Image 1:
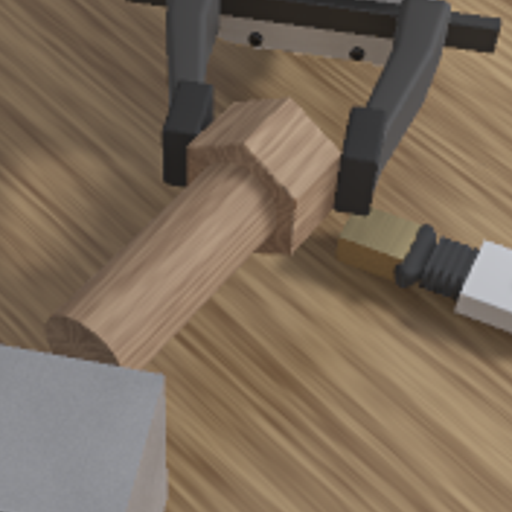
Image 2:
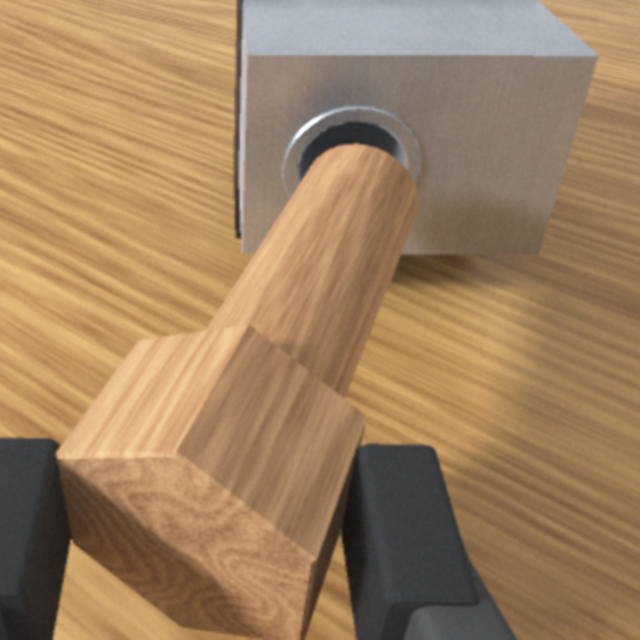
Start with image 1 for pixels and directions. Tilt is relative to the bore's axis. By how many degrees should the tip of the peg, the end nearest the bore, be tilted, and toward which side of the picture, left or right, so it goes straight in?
23° to the right
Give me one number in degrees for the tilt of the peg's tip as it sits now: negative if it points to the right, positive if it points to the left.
+23°
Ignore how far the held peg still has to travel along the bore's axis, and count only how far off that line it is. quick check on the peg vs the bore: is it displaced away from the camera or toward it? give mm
toward the camera, 4.0 mm
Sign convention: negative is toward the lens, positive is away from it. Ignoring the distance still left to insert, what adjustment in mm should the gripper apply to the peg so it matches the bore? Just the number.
4.0
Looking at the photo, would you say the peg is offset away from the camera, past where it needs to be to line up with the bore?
No
